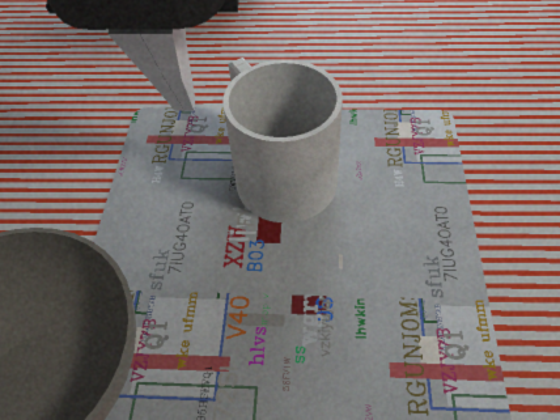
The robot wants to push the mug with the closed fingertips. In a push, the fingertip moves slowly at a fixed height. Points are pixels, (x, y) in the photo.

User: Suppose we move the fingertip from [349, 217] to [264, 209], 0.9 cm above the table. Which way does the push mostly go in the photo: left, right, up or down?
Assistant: left

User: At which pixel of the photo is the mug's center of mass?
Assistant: [280, 143]

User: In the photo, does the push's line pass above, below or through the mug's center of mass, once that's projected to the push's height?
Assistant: Below it

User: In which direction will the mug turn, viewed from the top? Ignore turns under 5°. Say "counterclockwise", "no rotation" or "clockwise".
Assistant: clockwise
